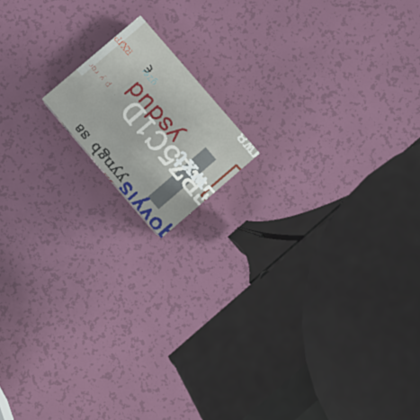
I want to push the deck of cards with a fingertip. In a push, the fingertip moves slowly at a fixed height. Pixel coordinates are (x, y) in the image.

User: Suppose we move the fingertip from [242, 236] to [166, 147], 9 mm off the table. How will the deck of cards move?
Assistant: It slides along with almost no turn.
